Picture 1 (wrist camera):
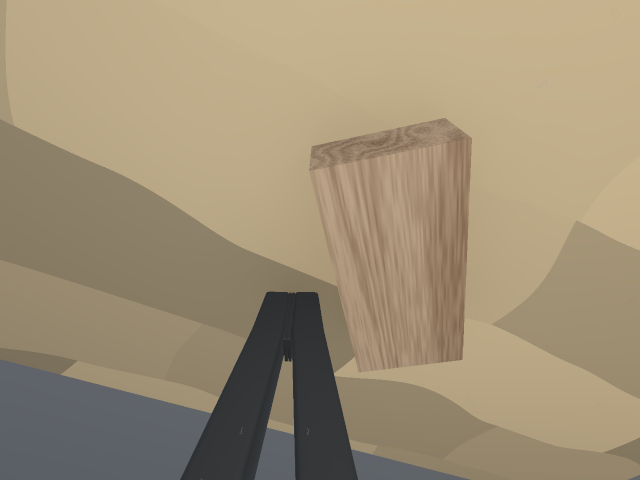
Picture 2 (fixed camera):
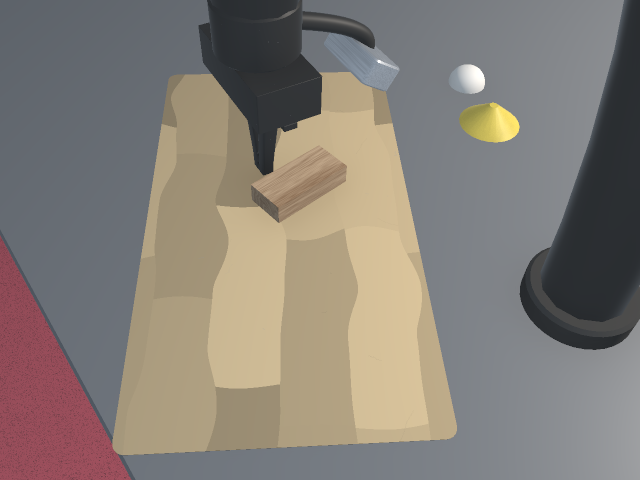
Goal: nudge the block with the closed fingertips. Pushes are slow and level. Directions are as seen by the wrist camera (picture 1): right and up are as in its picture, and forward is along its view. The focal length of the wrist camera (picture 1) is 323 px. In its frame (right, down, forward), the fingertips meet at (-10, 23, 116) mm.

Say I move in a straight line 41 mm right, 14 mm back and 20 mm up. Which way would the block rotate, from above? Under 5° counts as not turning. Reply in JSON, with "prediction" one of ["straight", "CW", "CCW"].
{"prediction": "straight"}

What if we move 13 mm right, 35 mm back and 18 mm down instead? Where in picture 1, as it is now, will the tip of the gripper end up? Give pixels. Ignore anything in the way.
(331, 404)
